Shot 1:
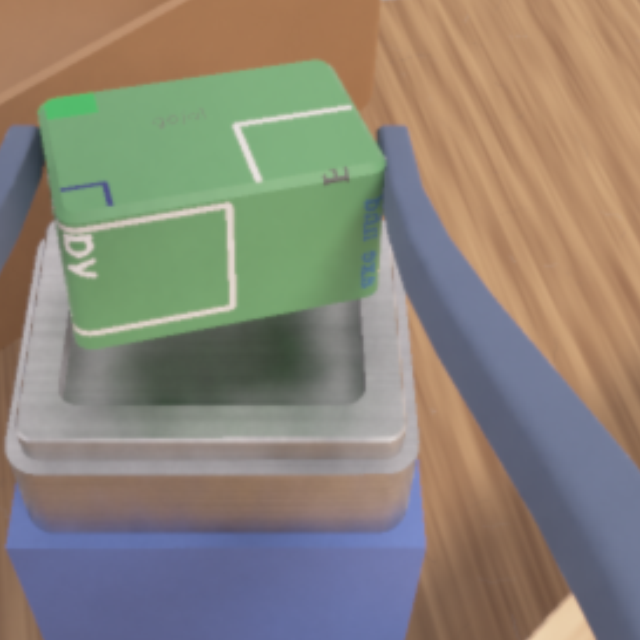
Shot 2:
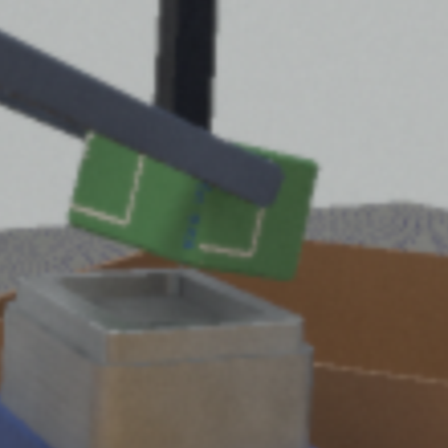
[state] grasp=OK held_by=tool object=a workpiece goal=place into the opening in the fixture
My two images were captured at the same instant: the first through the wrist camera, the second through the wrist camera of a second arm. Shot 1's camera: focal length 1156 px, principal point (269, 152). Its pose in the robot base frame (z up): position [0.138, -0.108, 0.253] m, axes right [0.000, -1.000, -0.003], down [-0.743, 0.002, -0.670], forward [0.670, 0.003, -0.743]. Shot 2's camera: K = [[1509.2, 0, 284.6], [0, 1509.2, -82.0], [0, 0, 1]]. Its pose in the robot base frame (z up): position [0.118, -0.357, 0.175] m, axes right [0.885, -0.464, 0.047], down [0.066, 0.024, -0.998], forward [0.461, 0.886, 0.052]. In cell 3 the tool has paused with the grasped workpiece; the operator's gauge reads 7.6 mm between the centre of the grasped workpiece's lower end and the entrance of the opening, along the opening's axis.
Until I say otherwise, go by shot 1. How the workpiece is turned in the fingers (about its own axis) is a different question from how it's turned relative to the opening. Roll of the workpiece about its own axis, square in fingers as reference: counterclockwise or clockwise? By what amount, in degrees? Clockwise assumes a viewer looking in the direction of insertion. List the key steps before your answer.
Across its bottom, its midline runs from (73, 287) to (345, 238)
Square in the fingers, that would run from (73, 263) to (352, 261)
So it's rolled about 15° counterclockwise
So: 15° counterclockwise

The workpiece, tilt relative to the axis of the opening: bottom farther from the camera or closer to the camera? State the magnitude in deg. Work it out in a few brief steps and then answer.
If it were straight, the workpiece would be seen about 37° from end-on
It's seen about 48° from end-on
Its back end leans 48 - 37 = 11° farther from the camera, so its bottom points closer to the camera
So: 11° closer

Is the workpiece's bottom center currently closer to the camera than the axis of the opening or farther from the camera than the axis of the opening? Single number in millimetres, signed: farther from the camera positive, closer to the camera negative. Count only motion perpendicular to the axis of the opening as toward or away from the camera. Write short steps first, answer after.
Shot 1: bottom at (212, 262), opening at (214, 318)
Shot 2: bottom at (177, 253), opening at (154, 296)
Let g be the gap along the axis, d the offset away from shot 1's camera, and s the offset to the right in shot 1
s ≈ 0.3 mm
In shot 1 it looks 7.6 mm out along the axis: 0.56 g + 0.83 d = 7.6
In shot 2 it looks 7.8 mm out along the axis: 0.98 g + 0.09 d - 0.17 s = 7.8
Solving: g = 7.6 mm, d = 4.0 mm
So: 4.0

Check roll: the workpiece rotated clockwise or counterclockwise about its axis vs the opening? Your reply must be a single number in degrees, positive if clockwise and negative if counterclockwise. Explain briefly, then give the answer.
Across its bottom, its midline runs from (73, 287) to (345, 238)
Matched to the opening, that would run from (73, 262) to (352, 261)
So it's rolled about 15° counterclockwise
So: -15
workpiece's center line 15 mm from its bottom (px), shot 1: (208, 174)
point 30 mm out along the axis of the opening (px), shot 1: (204, 176)
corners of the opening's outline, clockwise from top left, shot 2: (47, 278), (177, 272), (270, 315), (127, 324)
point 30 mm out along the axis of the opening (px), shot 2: (162, 130)
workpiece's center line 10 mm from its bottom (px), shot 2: (189, 199)
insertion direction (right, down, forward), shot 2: [-0.05, 1.00, -0.05]
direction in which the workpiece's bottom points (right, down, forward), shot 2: [-0.22, 0.96, -0.15]
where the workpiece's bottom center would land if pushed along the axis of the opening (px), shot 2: (174, 294)
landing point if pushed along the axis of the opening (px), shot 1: (214, 294)
